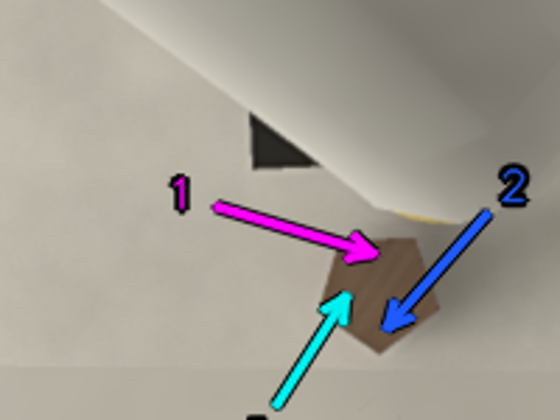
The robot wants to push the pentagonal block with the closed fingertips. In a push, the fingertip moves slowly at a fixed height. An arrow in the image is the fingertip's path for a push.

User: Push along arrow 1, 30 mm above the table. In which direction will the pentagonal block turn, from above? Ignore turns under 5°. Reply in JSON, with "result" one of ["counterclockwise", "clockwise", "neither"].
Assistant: {"result": "clockwise"}
